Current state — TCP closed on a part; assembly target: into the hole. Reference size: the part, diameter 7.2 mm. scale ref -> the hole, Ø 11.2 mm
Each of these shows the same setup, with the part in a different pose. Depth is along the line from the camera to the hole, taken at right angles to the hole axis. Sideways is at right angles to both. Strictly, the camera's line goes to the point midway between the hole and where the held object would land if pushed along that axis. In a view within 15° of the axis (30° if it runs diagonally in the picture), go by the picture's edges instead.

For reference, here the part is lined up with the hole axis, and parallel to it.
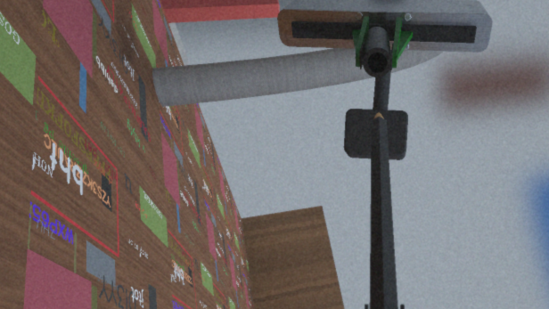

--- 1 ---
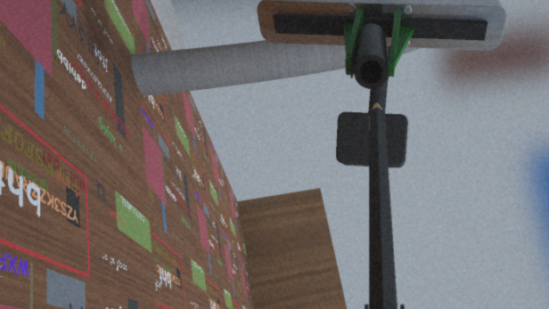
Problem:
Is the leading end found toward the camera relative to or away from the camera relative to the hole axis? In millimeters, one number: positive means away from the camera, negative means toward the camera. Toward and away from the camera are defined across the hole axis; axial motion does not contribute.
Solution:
1
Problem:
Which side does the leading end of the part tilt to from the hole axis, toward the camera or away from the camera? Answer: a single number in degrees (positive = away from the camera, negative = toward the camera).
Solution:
1
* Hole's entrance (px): (371, 72)

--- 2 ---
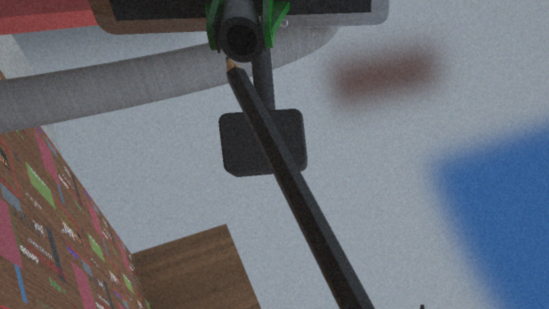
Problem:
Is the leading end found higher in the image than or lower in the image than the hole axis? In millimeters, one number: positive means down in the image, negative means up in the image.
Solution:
3
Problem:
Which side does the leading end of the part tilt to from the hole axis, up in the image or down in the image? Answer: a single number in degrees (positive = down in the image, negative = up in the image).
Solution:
-14
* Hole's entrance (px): (241, 40)

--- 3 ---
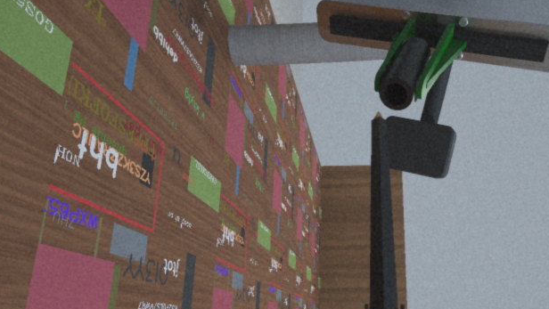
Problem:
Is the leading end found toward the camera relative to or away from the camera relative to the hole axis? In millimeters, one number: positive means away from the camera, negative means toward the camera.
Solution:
-1
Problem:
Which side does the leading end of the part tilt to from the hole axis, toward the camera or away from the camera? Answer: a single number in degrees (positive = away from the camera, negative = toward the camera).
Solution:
13
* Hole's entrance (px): (395, 94)

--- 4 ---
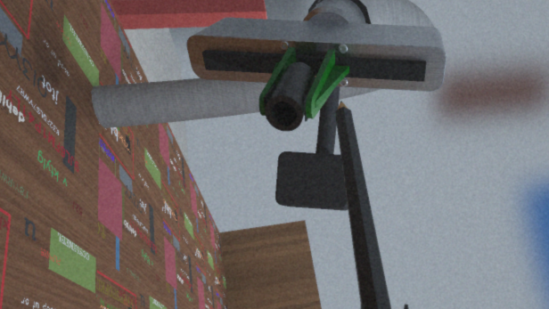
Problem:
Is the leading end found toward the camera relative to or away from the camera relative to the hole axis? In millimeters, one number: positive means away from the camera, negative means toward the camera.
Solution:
-15
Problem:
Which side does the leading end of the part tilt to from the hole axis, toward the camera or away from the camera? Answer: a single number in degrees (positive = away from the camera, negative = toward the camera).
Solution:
0
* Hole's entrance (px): (283, 113)
